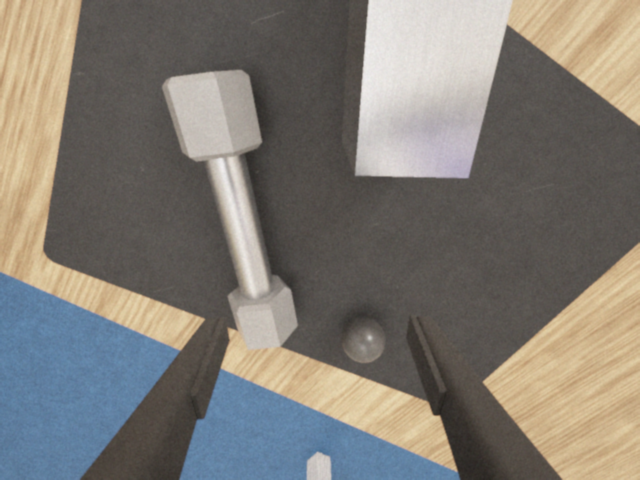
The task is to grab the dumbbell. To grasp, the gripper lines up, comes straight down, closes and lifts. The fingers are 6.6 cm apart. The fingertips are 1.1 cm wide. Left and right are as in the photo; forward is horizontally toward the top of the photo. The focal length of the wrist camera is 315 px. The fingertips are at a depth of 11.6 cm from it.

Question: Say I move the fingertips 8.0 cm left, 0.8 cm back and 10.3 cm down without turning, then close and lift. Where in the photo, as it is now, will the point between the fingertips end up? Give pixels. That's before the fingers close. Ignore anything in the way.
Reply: (197, 228)

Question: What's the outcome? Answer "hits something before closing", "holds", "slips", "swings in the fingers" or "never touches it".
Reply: hits something before closing

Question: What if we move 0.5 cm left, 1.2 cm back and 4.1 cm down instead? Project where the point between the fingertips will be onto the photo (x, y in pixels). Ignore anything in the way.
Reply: (308, 287)

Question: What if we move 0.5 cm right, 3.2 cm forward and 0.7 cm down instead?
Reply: (331, 241)

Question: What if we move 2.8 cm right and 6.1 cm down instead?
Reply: (368, 247)

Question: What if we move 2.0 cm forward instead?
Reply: (317, 281)

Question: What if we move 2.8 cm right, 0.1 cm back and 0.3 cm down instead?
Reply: (392, 323)

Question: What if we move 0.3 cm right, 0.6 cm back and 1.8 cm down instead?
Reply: (324, 308)

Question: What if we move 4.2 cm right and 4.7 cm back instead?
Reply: (414, 407)

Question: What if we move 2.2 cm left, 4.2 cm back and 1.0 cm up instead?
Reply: (263, 424)
